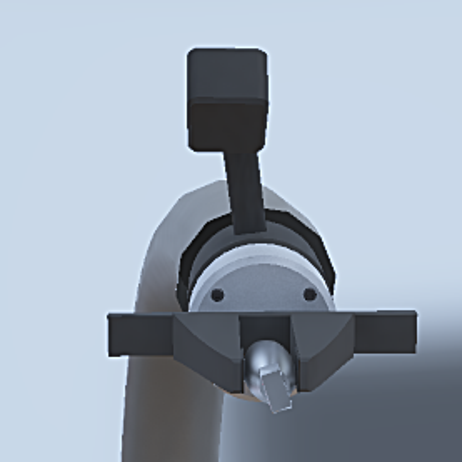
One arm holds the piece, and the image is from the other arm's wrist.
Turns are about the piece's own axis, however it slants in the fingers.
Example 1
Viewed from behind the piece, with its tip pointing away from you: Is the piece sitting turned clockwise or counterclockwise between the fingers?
clockwise
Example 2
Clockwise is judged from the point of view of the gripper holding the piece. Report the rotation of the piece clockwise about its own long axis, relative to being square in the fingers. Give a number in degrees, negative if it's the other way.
18
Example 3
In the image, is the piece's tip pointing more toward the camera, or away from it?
toward
